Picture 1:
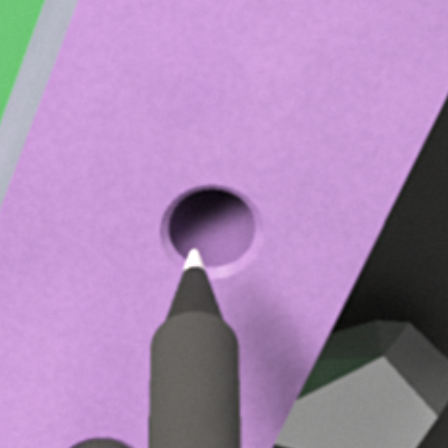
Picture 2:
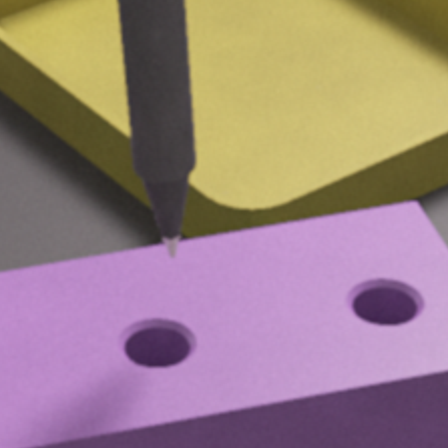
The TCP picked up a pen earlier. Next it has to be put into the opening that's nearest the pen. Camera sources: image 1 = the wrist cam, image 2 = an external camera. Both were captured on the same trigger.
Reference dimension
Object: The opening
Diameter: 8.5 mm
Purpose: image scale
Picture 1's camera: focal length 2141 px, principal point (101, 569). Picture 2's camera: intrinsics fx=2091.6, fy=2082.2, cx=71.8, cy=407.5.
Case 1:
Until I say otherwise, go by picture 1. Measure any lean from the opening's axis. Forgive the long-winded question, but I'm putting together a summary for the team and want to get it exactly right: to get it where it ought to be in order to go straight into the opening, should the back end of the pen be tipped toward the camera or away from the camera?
Toward
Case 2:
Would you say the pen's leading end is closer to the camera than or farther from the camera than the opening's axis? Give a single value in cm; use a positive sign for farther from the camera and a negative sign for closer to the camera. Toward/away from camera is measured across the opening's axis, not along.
-0.4
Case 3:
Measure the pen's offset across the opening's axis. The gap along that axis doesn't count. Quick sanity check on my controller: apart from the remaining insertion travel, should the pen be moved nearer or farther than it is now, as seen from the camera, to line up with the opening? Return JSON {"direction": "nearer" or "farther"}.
{"direction": "farther"}
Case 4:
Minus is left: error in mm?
-2 mm
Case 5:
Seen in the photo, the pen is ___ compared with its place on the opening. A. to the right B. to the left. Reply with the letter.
B
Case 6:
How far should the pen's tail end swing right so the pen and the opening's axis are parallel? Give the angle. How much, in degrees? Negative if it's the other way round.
-0.4
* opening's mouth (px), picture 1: (211, 232)
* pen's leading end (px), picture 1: (194, 253)
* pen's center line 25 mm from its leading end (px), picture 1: (194, 421)
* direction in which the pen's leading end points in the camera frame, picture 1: [0.03, -0.67, 0.74]
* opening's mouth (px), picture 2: (157, 342)
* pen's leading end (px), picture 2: (172, 256)
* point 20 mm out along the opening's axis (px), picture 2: (157, 215)
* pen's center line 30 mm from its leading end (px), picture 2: (156, 58)
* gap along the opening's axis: 1.1 cm
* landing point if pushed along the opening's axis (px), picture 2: (171, 325)
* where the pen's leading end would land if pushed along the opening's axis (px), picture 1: (195, 198)
